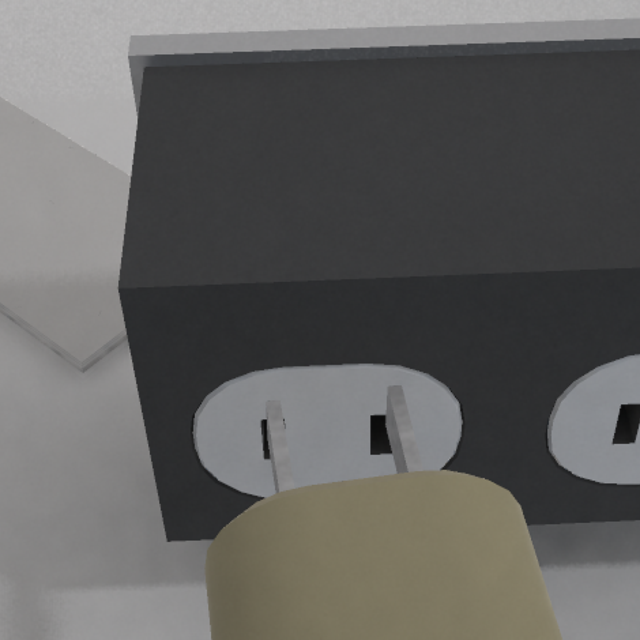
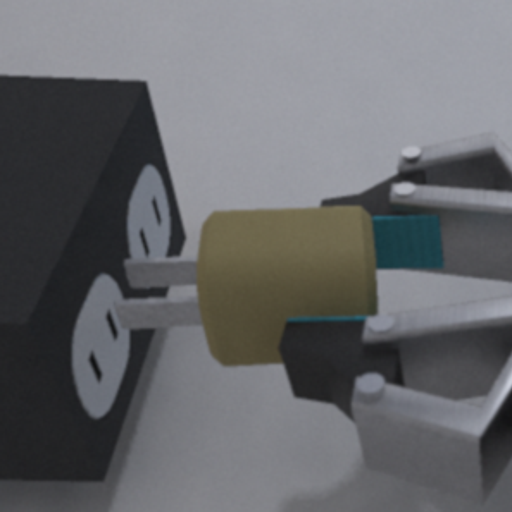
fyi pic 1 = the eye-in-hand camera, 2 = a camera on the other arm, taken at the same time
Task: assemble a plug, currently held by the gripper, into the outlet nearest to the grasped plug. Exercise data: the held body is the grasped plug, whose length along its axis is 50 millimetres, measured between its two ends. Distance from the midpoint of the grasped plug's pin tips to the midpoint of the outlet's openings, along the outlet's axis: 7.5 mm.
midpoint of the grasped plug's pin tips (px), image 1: [333, 409]
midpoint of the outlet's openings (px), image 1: [328, 437]
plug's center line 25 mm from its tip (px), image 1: [376, 624]
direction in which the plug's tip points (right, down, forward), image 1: [-0.16, -0.68, 0.71]
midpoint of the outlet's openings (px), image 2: [104, 345]
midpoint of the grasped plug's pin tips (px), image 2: [122, 293]
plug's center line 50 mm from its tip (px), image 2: [373, 282]
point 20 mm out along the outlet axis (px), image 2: [199, 348]
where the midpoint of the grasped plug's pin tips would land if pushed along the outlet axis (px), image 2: [84, 292]
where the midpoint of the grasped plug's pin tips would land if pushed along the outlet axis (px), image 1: [330, 356]
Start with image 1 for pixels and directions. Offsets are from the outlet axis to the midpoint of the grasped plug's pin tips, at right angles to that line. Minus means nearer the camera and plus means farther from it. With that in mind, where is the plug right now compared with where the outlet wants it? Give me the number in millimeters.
-14.4 mm
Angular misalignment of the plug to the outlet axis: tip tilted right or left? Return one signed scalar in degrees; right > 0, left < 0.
-7
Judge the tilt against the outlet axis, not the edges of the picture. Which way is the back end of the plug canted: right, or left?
It's canted right.
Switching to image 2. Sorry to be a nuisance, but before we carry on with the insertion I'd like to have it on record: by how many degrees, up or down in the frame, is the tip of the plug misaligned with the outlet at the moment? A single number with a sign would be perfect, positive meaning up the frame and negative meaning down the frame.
-4°
